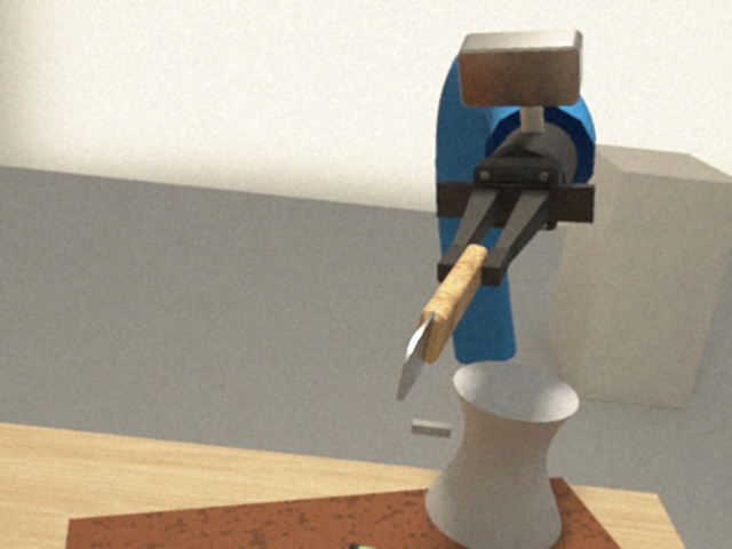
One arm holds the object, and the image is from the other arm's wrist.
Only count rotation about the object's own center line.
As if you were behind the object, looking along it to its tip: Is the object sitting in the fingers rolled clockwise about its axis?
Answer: No

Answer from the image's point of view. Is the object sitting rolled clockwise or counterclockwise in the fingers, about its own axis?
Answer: Clockwise

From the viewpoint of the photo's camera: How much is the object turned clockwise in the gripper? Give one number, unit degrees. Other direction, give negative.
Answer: 13

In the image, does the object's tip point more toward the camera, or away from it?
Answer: Toward
